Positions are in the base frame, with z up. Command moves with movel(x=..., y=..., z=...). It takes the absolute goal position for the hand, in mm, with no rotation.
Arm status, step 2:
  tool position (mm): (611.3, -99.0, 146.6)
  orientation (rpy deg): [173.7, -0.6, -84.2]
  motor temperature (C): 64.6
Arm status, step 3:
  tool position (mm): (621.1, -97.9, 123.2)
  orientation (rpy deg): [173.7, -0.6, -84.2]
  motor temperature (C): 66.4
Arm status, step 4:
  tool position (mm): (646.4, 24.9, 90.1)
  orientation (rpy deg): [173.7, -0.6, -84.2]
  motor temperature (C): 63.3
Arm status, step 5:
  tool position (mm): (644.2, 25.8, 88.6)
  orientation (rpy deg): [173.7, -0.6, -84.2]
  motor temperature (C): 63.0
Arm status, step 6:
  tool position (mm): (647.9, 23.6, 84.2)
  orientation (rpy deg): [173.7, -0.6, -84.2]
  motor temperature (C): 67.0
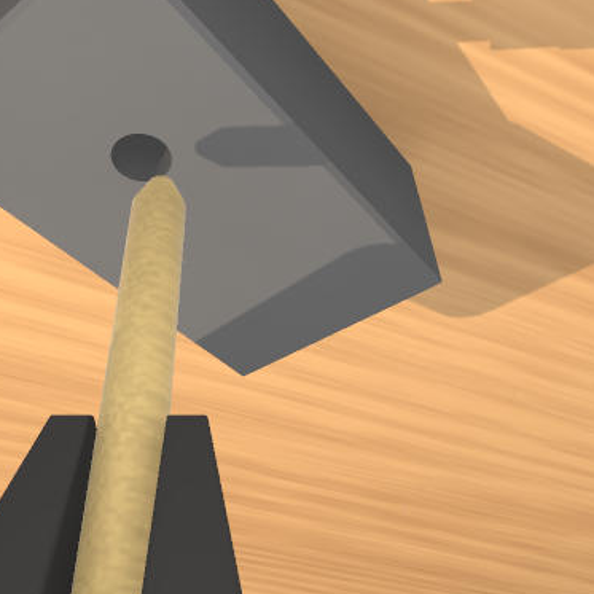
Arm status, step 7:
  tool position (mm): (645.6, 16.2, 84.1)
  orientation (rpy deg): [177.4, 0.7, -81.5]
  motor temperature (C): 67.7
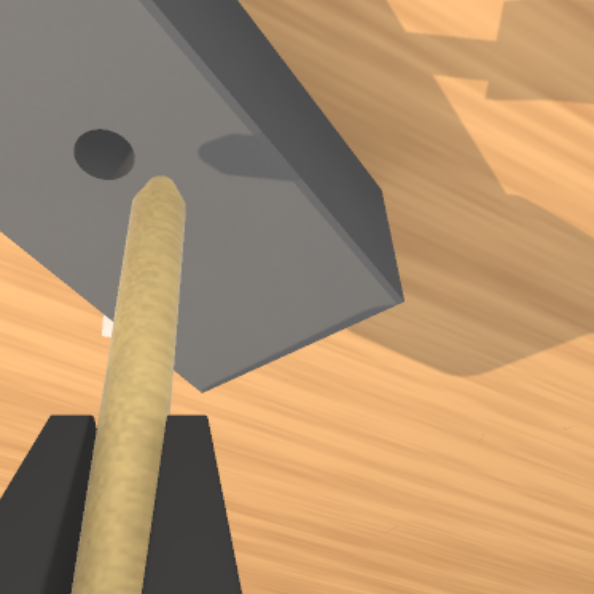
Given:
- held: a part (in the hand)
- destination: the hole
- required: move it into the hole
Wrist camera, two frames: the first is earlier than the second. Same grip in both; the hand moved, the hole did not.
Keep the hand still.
movel(x=645.6, y=16.2, z=84.1)
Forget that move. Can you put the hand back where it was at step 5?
movel(x=644.2, y=25.8, z=88.6)
